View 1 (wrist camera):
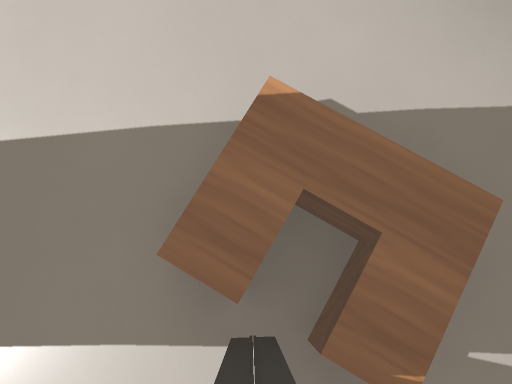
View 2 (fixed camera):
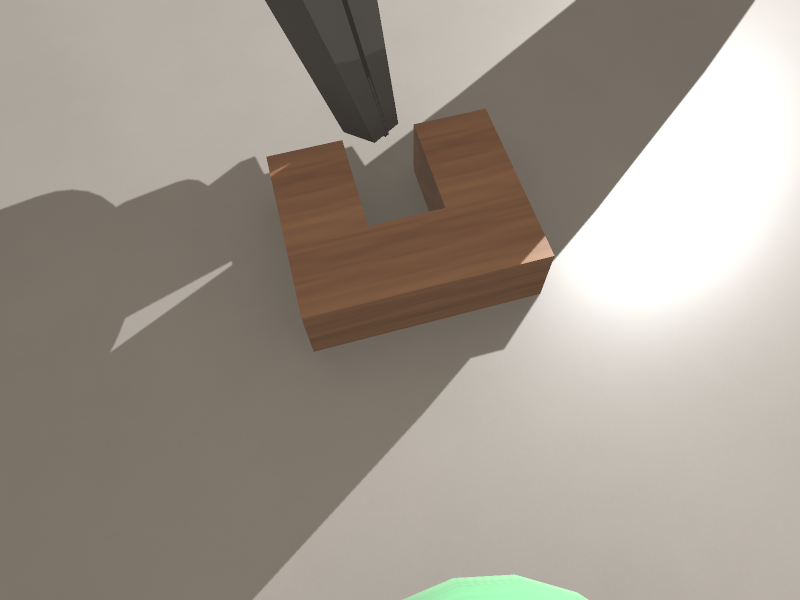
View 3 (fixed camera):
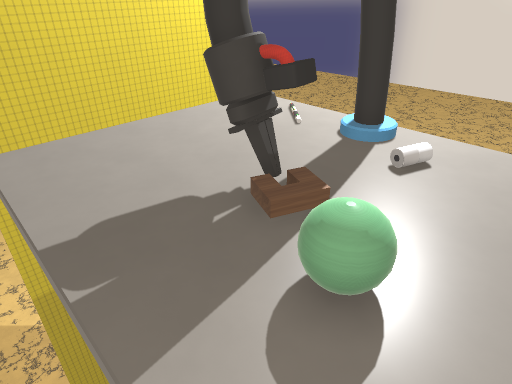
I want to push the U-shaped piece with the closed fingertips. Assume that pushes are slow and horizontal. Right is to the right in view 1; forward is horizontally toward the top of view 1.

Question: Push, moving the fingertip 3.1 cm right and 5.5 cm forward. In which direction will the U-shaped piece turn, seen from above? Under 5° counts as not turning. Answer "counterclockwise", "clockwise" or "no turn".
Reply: no turn

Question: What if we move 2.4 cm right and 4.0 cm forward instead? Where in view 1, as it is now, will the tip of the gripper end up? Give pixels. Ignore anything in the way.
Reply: [335, 213]

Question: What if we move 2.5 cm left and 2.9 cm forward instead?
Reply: [163, 253]
